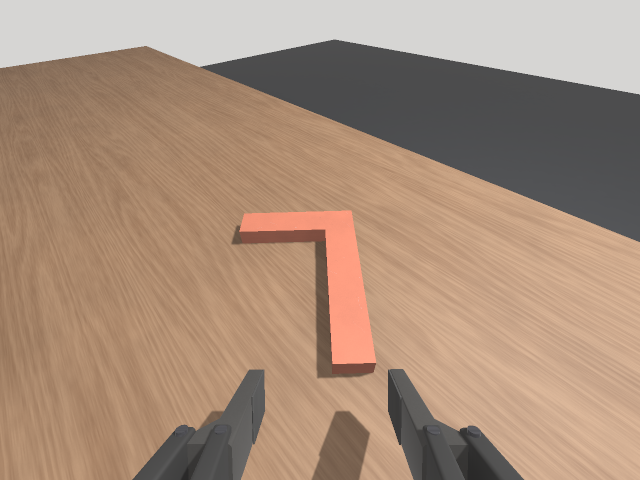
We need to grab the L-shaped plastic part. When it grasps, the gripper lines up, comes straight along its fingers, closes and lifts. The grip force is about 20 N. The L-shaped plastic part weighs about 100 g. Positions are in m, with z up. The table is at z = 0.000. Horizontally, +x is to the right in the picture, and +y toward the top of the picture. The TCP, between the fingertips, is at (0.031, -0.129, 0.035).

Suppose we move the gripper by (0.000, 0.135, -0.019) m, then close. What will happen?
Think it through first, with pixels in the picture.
Open fingertips: (287, 243) and (360, 242)
Their height above the table: 0.016 m
Way in: clear.
The fingers overlap it by 0.014 m from their tips.
Width at the pads: 0.028 m
Once gripped, the pads press on it head-on.
Weight: about 100 g
Center of mass: (320, 256)
The pads can hold that.
Answer: It's held firmly, and lifts cleanly.

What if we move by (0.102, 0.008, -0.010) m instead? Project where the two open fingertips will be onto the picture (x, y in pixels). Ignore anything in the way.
(440, 381) and (556, 381)

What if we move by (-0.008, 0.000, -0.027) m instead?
(259, 405) and (369, 405)

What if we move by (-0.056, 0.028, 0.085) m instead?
(111, 248) and (272, 246)

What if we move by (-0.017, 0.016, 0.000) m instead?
(240, 361) and (355, 360)

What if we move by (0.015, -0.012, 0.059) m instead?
(276, 367) and (456, 367)

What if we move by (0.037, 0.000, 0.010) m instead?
(330, 383) and (460, 383)

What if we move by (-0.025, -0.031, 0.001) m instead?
(202, 459) and (345, 460)
